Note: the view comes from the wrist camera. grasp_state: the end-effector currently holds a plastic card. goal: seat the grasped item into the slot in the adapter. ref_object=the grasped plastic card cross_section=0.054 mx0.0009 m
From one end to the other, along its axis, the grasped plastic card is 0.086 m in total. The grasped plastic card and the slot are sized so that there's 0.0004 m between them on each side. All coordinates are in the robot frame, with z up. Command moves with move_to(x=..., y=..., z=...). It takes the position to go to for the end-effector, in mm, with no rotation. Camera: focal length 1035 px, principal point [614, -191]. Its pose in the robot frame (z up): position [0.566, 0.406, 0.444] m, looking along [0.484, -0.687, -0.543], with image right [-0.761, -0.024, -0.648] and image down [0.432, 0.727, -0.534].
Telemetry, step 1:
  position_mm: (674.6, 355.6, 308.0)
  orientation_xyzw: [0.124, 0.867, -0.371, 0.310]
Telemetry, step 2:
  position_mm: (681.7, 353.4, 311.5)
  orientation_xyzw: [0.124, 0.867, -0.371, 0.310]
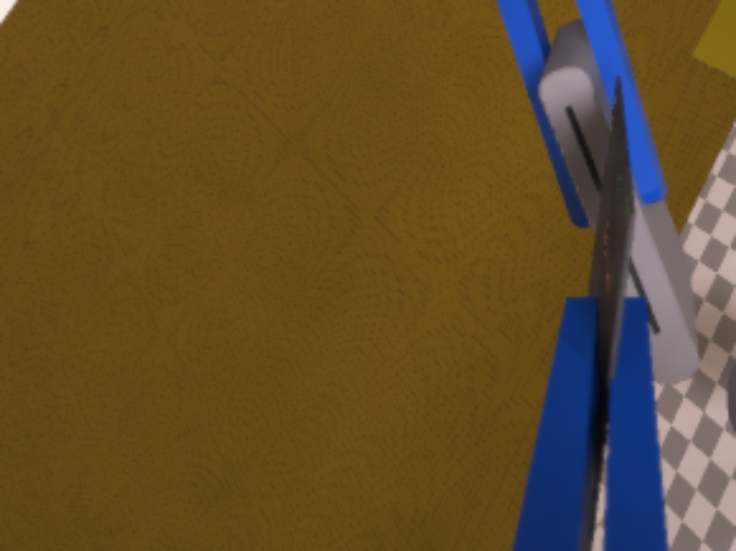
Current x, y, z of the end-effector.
(681.7, 353.4, 311.5)
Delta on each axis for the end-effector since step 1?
(7.1, -2.2, 3.5)
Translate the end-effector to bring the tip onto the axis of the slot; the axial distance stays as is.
move_to(x=682.5, y=357.4, z=306.8)
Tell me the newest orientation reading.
[0.124, 0.867, -0.371, 0.310]
